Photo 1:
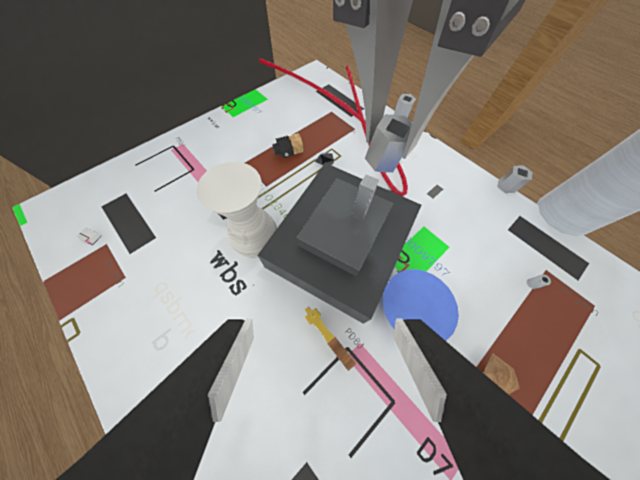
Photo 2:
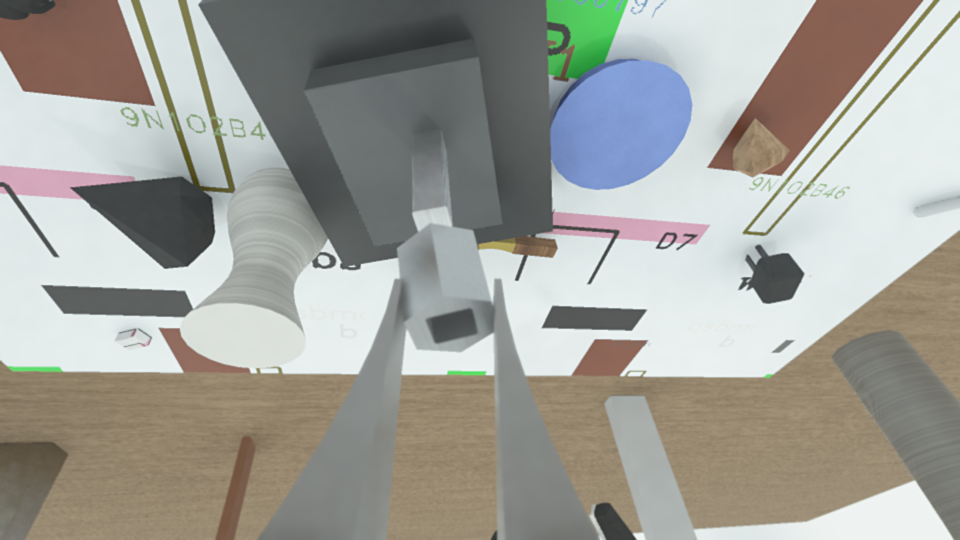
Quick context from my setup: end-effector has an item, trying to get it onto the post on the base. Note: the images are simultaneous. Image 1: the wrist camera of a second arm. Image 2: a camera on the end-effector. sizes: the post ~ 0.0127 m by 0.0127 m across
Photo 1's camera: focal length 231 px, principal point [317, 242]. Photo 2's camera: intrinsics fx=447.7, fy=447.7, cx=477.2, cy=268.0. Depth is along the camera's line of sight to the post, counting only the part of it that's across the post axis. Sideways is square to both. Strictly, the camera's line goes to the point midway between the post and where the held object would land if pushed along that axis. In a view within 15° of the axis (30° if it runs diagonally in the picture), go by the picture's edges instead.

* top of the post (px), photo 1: [369, 182]
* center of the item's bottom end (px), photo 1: [382, 159]
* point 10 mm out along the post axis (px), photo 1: [372, 173]
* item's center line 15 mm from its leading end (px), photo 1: [389, 144]
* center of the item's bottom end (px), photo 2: [439, 253]
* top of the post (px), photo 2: [433, 222]
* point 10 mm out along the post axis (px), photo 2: [433, 241]
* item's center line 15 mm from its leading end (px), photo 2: [445, 288]
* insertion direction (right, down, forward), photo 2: [-0.09, -0.74, 0.67]
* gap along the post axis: 22.0 mm
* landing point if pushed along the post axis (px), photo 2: [437, 209]
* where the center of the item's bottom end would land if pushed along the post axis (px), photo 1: [375, 179]

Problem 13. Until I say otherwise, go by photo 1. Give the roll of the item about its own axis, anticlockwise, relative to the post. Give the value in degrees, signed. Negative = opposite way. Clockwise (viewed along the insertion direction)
0

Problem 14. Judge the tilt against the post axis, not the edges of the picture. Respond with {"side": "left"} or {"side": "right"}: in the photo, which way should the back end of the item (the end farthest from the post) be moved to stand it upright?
{"side": "left"}

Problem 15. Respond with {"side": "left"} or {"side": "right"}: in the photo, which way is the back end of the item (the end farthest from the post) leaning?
{"side": "right"}

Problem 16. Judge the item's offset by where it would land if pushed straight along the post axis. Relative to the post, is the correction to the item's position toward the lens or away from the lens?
Toward the lens

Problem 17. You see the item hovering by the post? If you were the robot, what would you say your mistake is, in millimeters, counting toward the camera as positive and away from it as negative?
-4.9 mm

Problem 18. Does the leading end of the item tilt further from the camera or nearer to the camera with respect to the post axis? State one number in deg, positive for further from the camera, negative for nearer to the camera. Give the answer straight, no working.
1

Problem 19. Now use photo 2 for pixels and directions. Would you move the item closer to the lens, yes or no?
No
